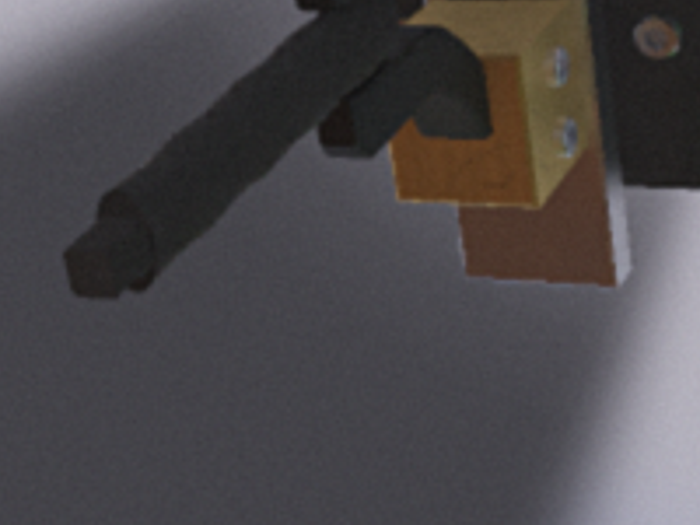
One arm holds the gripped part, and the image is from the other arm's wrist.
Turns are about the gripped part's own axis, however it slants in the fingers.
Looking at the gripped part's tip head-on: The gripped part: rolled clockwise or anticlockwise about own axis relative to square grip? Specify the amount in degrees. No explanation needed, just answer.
0 deg
